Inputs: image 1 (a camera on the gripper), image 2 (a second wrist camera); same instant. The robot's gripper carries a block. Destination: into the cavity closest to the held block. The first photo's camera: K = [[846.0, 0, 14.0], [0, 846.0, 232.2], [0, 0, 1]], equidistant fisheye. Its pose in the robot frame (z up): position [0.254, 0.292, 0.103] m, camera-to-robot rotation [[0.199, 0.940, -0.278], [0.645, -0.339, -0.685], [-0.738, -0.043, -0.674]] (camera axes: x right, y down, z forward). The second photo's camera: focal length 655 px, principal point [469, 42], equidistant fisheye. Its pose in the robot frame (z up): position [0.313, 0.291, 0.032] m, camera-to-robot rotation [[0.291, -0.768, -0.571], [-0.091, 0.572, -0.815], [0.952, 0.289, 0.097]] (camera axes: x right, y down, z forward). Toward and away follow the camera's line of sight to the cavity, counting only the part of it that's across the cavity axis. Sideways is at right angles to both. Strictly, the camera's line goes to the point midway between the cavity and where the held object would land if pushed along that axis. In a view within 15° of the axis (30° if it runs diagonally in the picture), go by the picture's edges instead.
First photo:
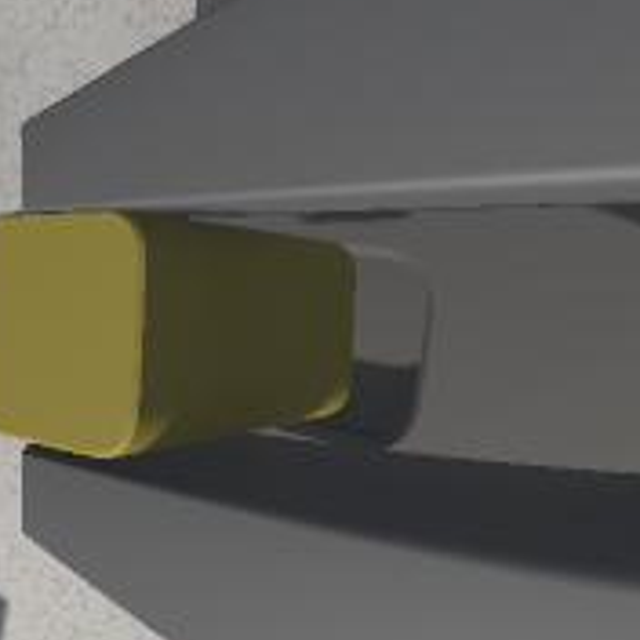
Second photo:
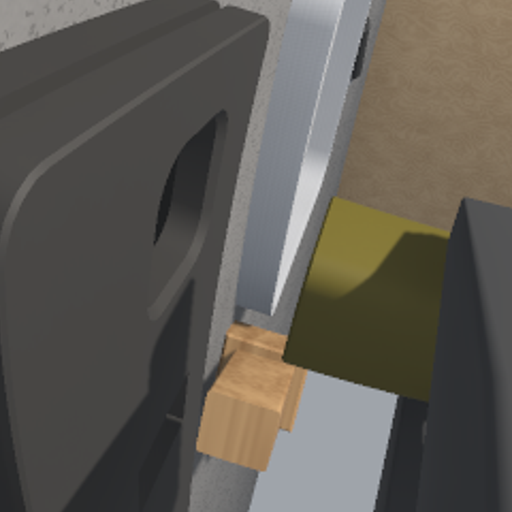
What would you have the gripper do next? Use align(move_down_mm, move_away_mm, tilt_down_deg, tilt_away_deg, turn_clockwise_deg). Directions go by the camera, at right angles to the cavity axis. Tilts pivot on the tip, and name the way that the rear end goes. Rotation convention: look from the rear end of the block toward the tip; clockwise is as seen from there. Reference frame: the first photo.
align(2.6, 1.6, 2, 0, 6)

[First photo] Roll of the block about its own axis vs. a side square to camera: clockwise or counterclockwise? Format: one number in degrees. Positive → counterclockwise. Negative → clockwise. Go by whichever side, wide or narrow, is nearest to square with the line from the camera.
-3.8
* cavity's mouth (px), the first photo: [335, 343]
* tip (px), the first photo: [279, 325]
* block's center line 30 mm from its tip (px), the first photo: [70, 328]
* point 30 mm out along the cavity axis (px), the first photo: [184, 365]
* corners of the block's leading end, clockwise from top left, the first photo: [214, 241], [358, 240], [349, 418], [206, 400]
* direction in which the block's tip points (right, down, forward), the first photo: [0.74, 0.08, 0.67]
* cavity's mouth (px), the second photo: [189, 213]
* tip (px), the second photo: [305, 277]
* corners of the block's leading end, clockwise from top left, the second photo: [334, 185], [304, 285], [277, 372], [307, 267]
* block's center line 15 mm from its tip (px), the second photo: [427, 313]
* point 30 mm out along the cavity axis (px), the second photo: [431, 286]
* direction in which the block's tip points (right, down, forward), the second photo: [-0.94, -0.32, -0.11]
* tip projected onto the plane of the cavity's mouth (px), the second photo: [183, 237]
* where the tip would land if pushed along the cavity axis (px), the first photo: [345, 319]
